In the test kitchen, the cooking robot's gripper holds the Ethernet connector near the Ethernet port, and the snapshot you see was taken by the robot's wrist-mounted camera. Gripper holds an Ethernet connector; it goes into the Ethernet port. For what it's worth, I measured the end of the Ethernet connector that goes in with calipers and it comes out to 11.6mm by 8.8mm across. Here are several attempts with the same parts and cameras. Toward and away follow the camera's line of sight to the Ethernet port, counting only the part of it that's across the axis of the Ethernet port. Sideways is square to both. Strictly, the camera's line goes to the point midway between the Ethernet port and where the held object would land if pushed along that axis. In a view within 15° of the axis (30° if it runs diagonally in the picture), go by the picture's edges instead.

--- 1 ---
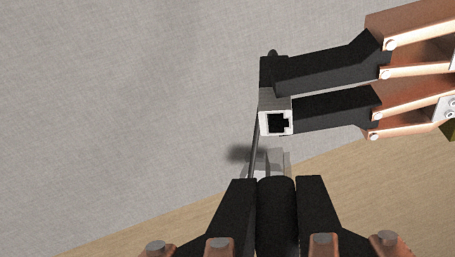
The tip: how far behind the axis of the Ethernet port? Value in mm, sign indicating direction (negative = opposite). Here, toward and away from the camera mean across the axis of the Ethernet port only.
-2
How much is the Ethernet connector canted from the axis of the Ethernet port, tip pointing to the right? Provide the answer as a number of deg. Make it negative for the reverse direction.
0
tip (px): (276, 156)
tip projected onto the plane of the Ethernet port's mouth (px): (275, 120)
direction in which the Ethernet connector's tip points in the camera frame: [-0.02, -0.70, 0.71]
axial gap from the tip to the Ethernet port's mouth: 20 mm

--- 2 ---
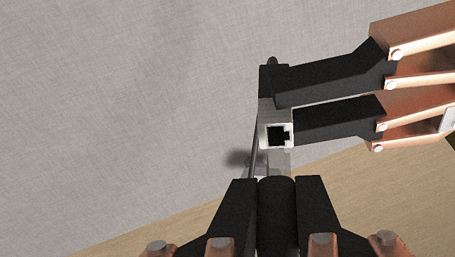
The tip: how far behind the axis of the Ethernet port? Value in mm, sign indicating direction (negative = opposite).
0
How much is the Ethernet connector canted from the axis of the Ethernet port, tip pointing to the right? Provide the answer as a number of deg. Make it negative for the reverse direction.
0
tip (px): (276, 156)
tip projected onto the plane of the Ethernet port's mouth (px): (275, 136)
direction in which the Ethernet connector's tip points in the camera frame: [-0.02, -0.70, 0.72]
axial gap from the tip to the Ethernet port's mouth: 11 mm

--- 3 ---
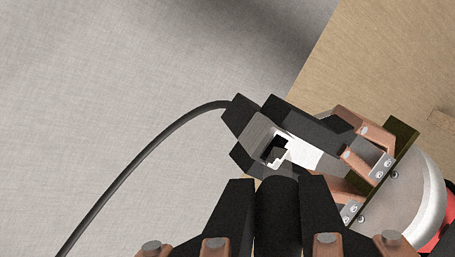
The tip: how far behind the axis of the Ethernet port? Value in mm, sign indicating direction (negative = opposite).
1
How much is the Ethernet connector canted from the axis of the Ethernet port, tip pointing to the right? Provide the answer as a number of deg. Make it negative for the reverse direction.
30
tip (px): (276, 156)
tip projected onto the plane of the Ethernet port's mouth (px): (272, 153)
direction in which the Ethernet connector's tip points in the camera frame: [-0.02, -0.70, 0.72]
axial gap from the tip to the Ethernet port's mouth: 3 mm

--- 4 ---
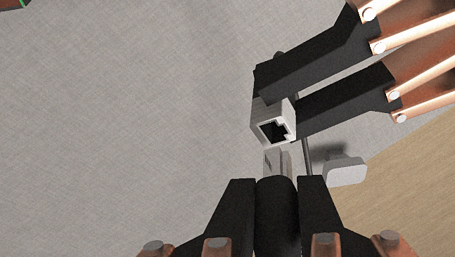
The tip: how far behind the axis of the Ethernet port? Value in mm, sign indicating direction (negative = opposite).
4
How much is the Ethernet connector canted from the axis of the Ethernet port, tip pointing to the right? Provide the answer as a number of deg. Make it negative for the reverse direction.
-2
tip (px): (276, 156)
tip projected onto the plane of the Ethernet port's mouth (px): (276, 139)
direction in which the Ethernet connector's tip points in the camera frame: [-0.02, -0.70, 0.72]
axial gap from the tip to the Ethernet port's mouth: 10 mm

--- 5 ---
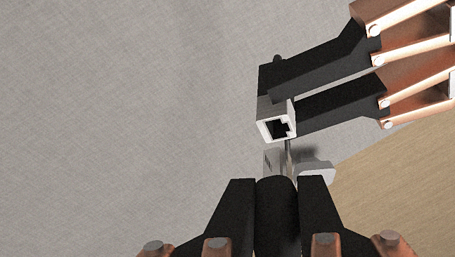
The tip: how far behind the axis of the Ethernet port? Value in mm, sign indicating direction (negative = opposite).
-5
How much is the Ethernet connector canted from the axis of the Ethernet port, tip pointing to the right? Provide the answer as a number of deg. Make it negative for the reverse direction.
-1
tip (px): (276, 156)
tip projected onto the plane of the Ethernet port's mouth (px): (276, 121)
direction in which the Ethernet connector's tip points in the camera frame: [-0.02, -0.70, 0.72]
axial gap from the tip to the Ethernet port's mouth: 20 mm

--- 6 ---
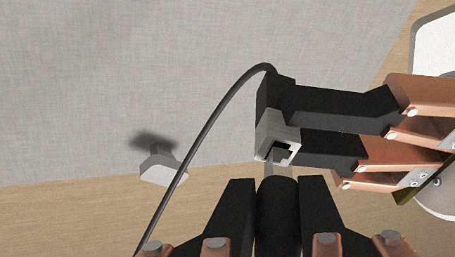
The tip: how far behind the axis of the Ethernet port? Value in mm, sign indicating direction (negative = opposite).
1
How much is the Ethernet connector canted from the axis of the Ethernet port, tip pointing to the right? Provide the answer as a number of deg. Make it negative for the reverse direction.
0
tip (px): (276, 156)
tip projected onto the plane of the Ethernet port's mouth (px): (276, 154)
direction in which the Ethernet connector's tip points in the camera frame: [-0.02, -0.70, 0.72]
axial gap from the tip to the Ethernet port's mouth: 1 mm

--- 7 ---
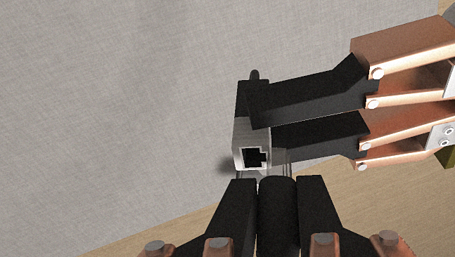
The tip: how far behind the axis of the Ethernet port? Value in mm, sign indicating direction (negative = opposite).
-1
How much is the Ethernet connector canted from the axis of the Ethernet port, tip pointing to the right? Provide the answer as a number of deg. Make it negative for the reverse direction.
0
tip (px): (276, 156)
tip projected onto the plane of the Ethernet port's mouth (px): (276, 156)
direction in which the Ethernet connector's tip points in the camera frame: [-0.03, -0.70, 0.72]
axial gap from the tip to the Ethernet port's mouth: 0 mm

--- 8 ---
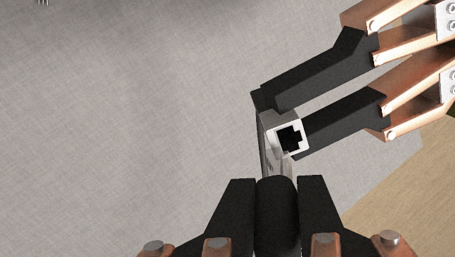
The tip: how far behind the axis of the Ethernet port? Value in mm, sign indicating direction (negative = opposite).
3
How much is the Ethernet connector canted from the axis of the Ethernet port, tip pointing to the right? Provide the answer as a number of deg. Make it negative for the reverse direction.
17
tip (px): (276, 156)
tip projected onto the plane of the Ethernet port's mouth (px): (274, 152)
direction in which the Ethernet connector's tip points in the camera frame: [-0.02, -0.70, 0.72]
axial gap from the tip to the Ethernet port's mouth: 3 mm
